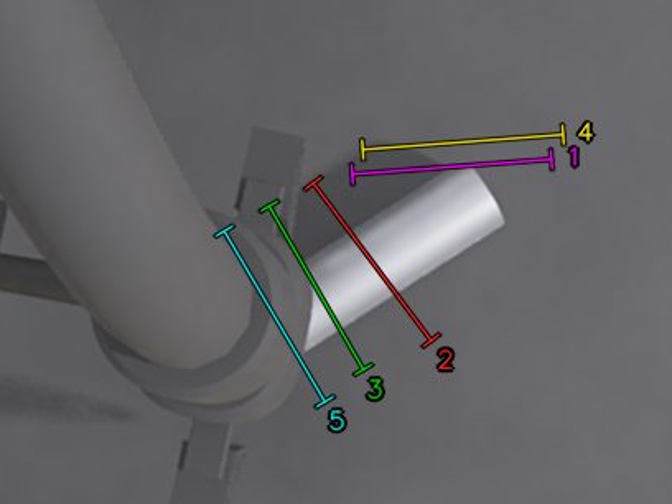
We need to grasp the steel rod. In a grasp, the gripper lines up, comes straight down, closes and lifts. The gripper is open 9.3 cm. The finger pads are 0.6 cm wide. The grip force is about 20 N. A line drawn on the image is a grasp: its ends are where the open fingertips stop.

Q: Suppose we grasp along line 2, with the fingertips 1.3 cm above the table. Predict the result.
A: It's held firmly, and lifts cleanly.
